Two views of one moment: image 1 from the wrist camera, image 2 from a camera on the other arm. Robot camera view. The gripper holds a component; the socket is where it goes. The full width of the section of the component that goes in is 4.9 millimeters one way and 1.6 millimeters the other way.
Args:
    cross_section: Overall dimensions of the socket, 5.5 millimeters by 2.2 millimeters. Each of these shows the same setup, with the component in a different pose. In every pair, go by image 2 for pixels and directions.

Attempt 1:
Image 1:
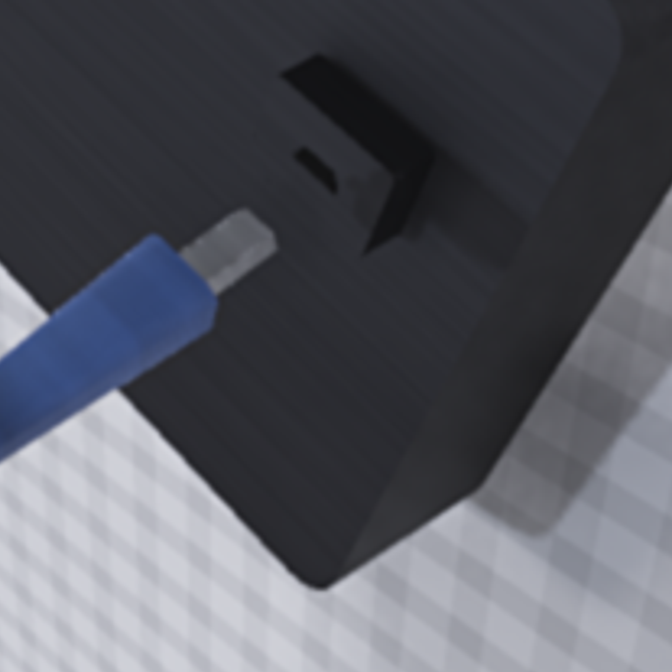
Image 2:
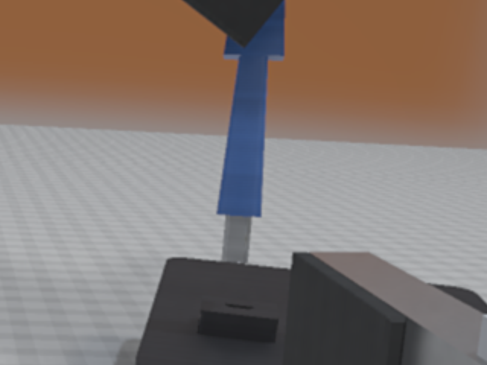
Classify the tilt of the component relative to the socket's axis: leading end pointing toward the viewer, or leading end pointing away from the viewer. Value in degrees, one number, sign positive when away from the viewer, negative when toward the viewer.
-9

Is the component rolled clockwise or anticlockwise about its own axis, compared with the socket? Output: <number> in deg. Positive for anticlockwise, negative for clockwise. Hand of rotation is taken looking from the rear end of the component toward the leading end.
-2

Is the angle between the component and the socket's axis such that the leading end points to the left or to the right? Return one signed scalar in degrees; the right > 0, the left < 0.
2

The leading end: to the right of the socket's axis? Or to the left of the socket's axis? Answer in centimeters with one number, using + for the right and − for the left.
-0.20
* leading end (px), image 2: x=234, y=262
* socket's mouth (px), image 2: x=239, y=306

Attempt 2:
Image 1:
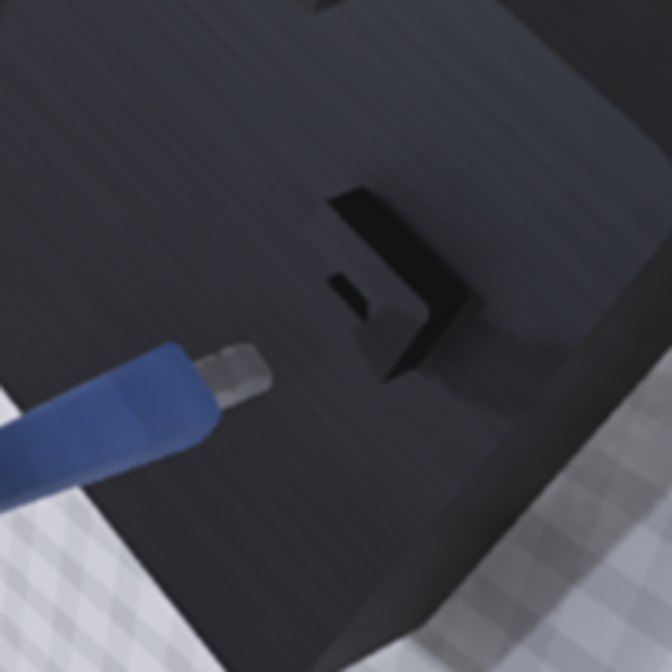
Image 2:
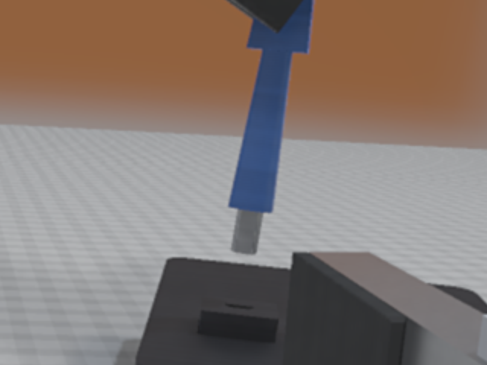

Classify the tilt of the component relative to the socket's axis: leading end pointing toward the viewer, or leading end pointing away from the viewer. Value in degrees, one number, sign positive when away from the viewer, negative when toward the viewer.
-2

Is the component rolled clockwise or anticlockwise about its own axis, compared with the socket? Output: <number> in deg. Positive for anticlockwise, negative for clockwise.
-7

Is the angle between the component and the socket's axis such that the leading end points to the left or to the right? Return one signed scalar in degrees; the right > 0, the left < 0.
-2

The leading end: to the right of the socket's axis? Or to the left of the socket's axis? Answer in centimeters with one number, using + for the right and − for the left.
-0.07
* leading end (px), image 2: x=243, y=253
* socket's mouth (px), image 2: x=239, y=306

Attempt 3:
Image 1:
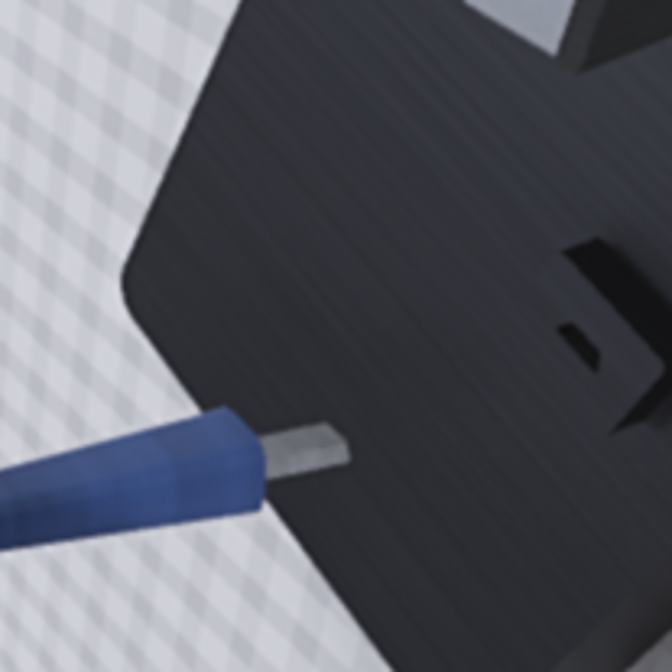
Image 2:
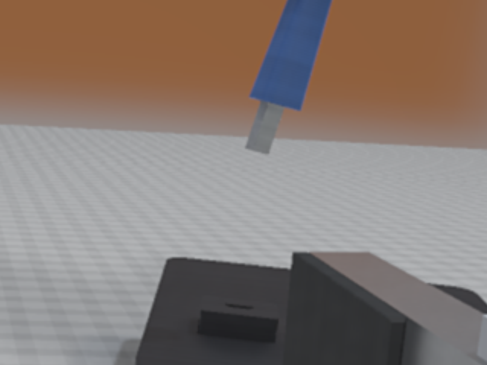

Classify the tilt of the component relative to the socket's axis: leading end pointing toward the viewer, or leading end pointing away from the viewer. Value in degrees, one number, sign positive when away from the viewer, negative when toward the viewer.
-5

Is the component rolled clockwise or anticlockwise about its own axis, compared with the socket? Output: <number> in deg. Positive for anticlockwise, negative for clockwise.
27

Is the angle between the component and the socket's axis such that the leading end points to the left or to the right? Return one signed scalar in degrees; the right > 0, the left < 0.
-11

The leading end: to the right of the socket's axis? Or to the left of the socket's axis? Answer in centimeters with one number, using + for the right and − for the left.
-0.04
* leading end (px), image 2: x=258, y=152
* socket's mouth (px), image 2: x=239, y=306

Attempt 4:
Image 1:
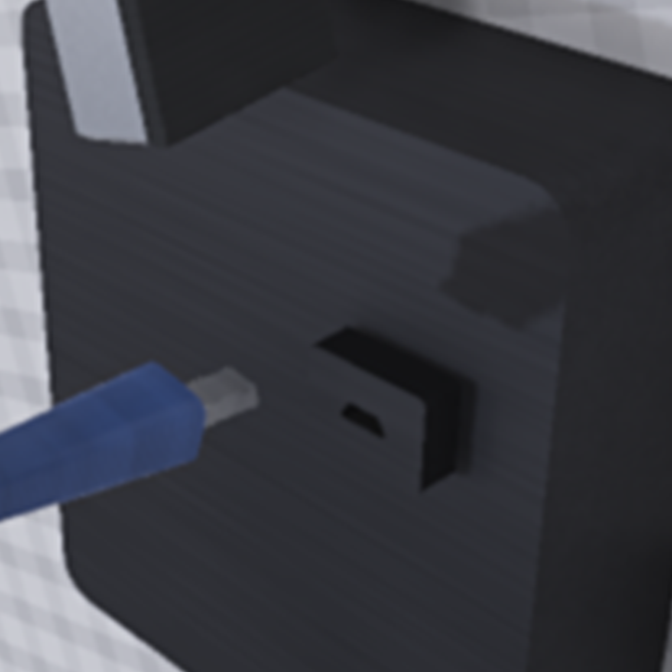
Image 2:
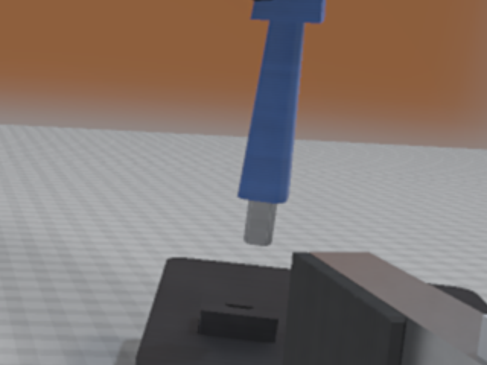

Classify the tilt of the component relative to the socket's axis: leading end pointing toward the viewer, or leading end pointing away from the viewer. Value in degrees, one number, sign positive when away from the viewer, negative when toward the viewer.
8

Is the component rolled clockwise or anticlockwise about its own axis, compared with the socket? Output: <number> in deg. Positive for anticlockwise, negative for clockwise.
-10

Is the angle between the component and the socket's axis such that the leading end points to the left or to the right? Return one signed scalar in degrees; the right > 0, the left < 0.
0

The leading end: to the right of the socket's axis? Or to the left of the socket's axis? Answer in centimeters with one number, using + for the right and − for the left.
0.15
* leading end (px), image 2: x=256, y=244
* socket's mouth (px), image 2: x=239, y=306

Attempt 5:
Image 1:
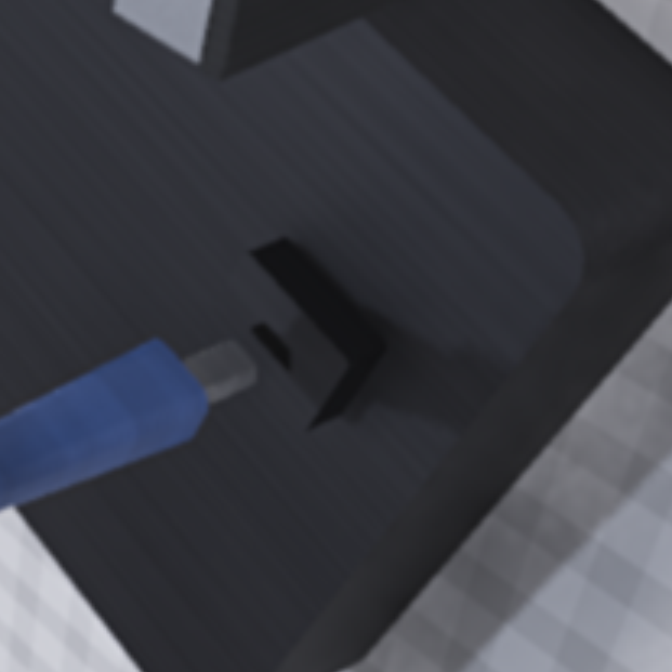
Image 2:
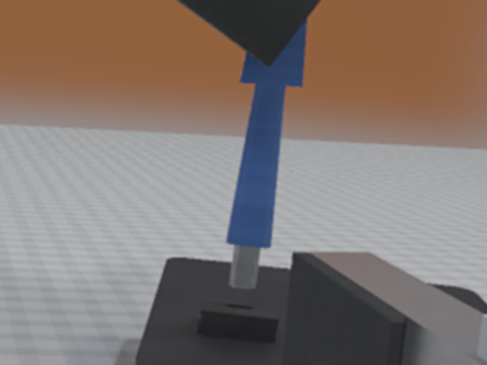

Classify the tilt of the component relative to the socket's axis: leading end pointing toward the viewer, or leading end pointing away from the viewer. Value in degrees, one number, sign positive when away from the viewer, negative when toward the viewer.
0

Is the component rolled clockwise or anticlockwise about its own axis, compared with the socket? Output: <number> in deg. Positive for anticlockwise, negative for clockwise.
0

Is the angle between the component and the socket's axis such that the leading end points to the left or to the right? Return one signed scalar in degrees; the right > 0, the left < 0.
0

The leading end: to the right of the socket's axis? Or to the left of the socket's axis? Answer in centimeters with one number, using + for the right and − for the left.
0.00
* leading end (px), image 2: x=242, y=287
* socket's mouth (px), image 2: x=239, y=306

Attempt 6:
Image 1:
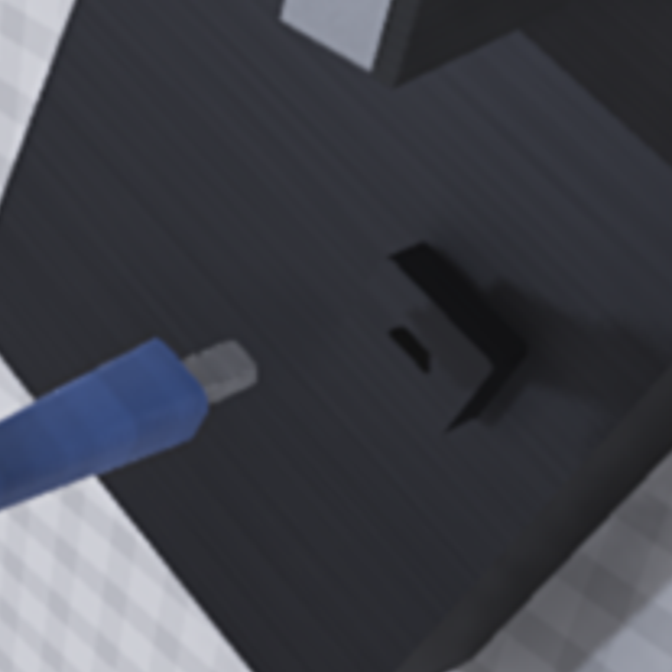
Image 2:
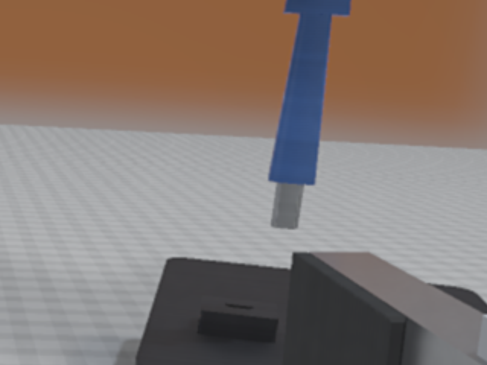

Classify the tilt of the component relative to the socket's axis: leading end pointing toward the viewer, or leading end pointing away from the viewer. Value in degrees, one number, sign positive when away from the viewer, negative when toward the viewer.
0

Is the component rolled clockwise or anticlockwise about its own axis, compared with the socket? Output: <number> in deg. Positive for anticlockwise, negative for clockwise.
0

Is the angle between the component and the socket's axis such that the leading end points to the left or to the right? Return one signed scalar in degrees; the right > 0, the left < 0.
0

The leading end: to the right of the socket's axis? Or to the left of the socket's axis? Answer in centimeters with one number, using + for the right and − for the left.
0.59
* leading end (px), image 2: x=284, y=228
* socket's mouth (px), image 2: x=239, y=306
